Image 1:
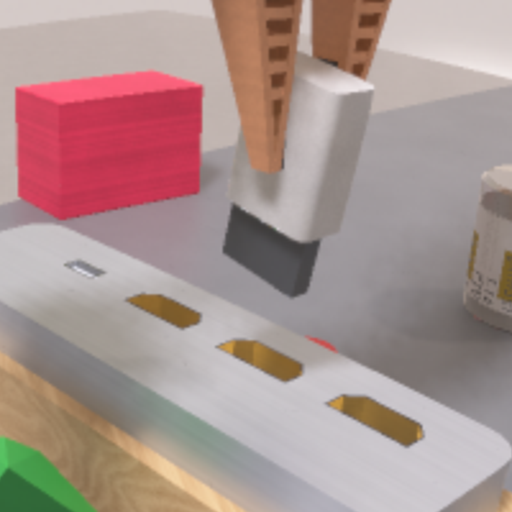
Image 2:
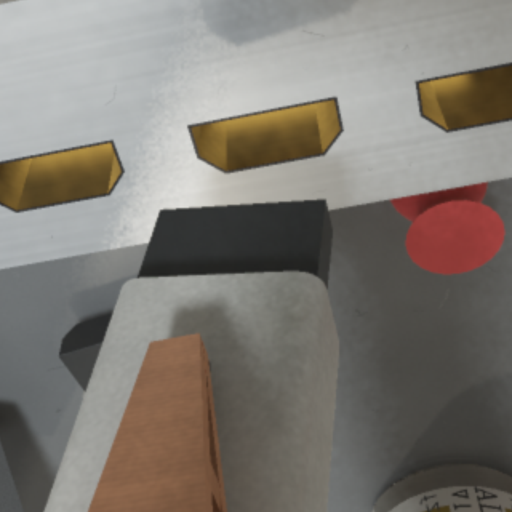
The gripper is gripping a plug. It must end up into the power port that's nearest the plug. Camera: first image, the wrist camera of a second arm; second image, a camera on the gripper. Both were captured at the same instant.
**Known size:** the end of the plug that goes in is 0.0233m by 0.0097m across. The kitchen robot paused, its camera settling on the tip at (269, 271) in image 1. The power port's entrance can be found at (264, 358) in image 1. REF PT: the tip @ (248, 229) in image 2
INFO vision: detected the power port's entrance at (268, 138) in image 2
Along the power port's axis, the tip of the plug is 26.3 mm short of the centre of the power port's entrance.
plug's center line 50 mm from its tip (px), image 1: (313, 75)
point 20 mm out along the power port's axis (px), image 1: (270, 286)
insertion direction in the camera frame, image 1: [0.00, 0.86, 0.50]
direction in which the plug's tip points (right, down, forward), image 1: [-0.11, 0.78, 0.62]
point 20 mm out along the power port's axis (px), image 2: (274, 218)
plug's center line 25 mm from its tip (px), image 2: (217, 379)
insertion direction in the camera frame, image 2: [-0.01, -0.53, 0.85]
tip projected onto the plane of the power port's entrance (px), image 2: (244, 120)
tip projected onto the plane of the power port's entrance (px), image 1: (261, 367)
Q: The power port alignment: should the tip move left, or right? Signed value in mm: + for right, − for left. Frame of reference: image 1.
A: 0.6
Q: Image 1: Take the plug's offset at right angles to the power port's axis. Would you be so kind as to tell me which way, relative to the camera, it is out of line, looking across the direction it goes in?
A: Toward the camera
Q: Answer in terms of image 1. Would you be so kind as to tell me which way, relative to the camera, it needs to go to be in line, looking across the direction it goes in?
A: Away from the camera
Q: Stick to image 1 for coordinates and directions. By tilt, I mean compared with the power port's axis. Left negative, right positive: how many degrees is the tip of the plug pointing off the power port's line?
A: -8°
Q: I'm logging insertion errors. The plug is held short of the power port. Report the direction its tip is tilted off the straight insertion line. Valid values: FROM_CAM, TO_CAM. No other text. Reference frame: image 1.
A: FROM_CAM
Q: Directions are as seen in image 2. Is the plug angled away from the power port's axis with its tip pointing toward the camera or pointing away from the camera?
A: toward
